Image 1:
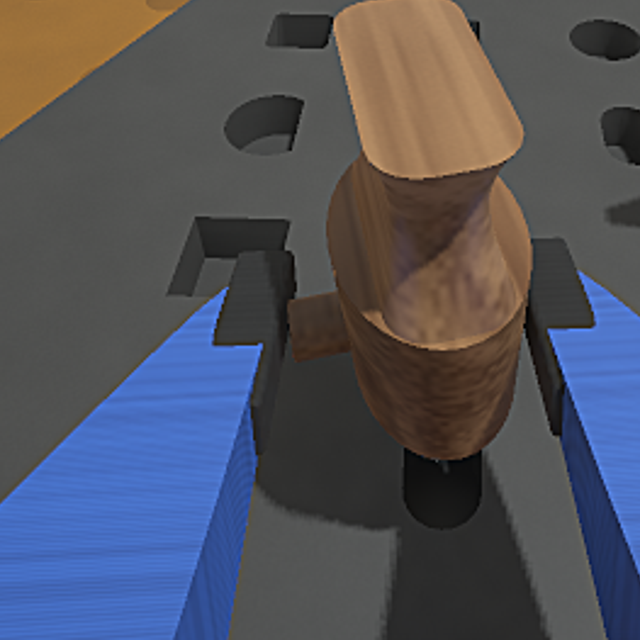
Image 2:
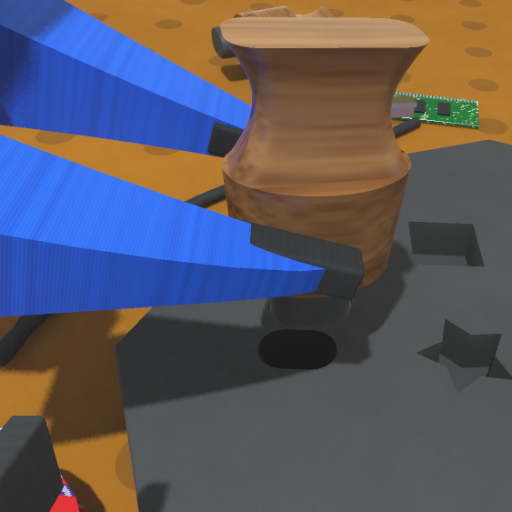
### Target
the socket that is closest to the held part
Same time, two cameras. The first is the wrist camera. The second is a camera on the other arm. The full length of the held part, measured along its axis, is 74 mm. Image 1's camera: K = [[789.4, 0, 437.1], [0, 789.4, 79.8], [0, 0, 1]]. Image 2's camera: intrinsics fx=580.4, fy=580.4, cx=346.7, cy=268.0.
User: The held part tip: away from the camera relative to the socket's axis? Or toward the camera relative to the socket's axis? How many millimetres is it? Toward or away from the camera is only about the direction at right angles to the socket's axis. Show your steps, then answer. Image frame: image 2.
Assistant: Image 2: bottom at [310, 307], socket at [297, 348]
Image 1: bottom at [435, 404], socket at [442, 466]
Let g be the gap along the axis, d the offset away from image 2's camera, and s the offset to the right in image 2
s ≈ 3.7 mm
In image 2 it looks 11.1 mm out along the axis: 0.65 g + 0.76 d - 0.01 s = 11.1
In image 1 it looks -1.8 mm across the axis (right is positive): -1.0 d - 0.07 s = -1.8
Solving: g = 15.3 mm, d = 1.5 mm
Final answer: 1.5 mm away

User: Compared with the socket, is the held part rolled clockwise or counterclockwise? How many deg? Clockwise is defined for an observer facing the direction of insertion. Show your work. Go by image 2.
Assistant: Across its bottom, its midline runs from [272, 312] to [347, 303]
Matched to the socket, that would run from [272, 305] to [348, 310]
So it's rolled about 15° counterclockwise
Final answer: 15° counterclockwise

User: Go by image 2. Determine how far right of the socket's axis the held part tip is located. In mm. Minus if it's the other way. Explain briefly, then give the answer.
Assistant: Bottom at [310, 307], socket at [297, 348]
Gap along the axis ≈ 15.3 mm
Pushed straight in, it lands at [310, 344]
Its miss has a component of 12.6 px right
Scale that way ≈ 3.44 px/mm
Offset = 12.6 / 3.44 = 3.7 mm
Final answer: 3.7

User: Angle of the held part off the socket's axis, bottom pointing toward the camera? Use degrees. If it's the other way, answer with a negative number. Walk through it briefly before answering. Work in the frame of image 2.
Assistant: If it were straight, the held part would be seen about 45° from end-on
It's seen about 47° from end-on
Its back end leans 47 - 45 = 2° away from the camera, so its bottom points toward the camera
Final answer: 2

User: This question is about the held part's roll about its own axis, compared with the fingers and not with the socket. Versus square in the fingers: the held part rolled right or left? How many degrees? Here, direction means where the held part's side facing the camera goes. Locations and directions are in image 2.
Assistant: 10° right

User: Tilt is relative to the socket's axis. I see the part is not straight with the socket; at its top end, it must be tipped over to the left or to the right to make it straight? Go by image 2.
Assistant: It must be tipped to the left.

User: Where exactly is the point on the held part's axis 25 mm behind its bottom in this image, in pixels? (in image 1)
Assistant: [430, 315]

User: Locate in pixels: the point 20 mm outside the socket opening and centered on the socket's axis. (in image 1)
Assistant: [444, 408]

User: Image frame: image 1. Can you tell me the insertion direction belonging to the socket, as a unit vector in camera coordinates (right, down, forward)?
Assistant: [-0.02, 0.80, 0.60]

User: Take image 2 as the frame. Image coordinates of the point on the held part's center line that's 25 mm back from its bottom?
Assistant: [314, 234]

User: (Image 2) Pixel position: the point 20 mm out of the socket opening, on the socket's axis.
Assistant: [297, 299]

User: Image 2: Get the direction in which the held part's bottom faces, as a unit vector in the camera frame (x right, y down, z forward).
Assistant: [-0.08, 0.78, 0.62]

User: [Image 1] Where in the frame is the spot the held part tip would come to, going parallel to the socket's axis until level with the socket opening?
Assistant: [434, 448]

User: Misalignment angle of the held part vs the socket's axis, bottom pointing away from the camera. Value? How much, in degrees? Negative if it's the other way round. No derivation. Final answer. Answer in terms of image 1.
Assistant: -2

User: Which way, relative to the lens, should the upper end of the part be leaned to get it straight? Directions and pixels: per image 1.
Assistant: Toward the lens
